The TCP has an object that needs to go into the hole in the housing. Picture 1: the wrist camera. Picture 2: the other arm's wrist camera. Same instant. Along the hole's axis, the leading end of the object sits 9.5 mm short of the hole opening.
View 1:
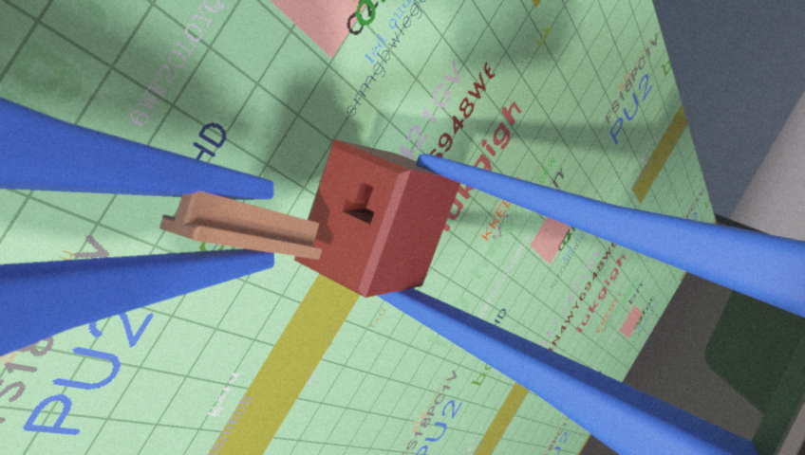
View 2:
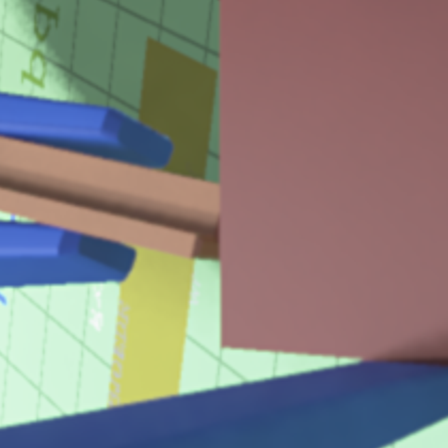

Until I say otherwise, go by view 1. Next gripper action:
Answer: Tilt the object's tail end 7 degrees down in the image and 8 degrees away from the camera, pivoting on its leading end. Roll it 8 degrees clockwise, as seen from its tail end. Move the object 8 mm up in the image and 6 mm toward the camera. Then guide it straight in.
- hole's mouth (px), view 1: (361, 201)
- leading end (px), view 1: (310, 238)
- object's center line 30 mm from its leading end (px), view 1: (221, 219)
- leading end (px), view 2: (230, 225)
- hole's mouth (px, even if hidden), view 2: (279, 117)
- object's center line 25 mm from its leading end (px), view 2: (38, 181)
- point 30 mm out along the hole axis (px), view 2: (54, 122)
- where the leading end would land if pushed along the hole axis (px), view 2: (306, 227)
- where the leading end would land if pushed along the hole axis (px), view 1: (335, 237)
